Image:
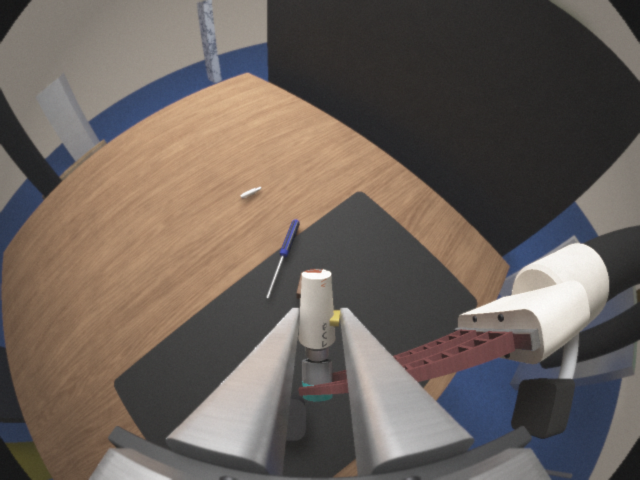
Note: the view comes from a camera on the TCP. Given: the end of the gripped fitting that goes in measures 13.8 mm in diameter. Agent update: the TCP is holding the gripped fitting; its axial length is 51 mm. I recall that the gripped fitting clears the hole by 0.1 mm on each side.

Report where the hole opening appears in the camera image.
(317, 360)
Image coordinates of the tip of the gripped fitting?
(317, 354)
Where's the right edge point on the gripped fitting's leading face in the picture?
(328, 354)
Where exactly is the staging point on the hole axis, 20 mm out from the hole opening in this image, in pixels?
(316, 328)
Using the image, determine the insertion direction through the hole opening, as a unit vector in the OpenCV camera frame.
[0.02, 0.95, -0.32]
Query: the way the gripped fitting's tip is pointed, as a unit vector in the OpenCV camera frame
[0.00, 0.98, 0.20]
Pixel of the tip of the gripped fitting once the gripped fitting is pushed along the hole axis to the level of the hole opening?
(317, 360)
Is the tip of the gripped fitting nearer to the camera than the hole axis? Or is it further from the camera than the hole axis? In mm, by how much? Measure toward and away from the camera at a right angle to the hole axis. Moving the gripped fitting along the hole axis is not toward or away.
Can't tell exactly from this view: probably between 9.0 mm nearer and 6.0 mm further. I'd look again from closer, or from another side.
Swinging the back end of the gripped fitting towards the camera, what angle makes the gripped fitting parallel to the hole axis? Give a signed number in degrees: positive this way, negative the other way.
-31
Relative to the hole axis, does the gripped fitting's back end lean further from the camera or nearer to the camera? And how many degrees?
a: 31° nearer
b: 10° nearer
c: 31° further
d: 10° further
a
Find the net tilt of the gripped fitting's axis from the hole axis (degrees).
31°
